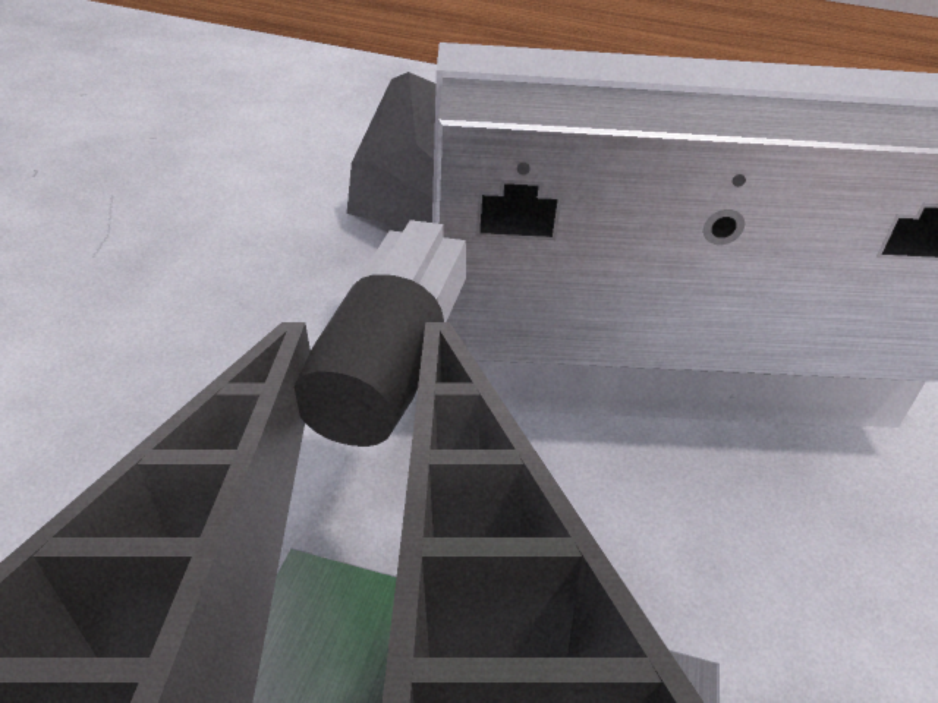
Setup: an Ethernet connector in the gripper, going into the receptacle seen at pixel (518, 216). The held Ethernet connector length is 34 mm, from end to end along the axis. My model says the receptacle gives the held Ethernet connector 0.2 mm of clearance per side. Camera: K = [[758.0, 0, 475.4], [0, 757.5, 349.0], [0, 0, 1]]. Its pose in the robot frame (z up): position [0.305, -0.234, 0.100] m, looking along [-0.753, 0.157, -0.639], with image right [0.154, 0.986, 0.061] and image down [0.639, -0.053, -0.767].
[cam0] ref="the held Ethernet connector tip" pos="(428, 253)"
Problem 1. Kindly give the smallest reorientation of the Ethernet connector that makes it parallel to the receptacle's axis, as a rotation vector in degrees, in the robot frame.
[0, -1, 14]
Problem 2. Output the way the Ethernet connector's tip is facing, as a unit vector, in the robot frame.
[-0.92, 0.39, 0.01]
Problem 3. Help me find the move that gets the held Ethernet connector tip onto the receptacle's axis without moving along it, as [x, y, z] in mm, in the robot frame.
[2.1, 13.7, 0.3]
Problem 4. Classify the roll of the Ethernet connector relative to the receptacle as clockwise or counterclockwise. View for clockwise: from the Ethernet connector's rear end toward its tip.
counterclockwise
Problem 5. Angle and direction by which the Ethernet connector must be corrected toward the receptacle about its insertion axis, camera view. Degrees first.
3° clockwise
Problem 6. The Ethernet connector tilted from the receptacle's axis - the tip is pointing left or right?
right
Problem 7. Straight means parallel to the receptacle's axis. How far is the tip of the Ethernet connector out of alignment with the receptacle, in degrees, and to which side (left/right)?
14 degrees, right
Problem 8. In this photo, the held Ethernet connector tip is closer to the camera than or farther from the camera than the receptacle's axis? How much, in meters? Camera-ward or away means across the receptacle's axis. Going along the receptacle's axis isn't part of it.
closer, 0.0005 m
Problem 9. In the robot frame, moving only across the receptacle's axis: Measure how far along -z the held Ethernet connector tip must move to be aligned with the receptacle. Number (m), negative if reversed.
-0.0003
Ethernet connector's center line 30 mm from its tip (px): (356, 385)
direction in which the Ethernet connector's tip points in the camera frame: [0.24, -0.62, 0.75]
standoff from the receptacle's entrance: 0.0120 m
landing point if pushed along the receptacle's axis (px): (432, 213)
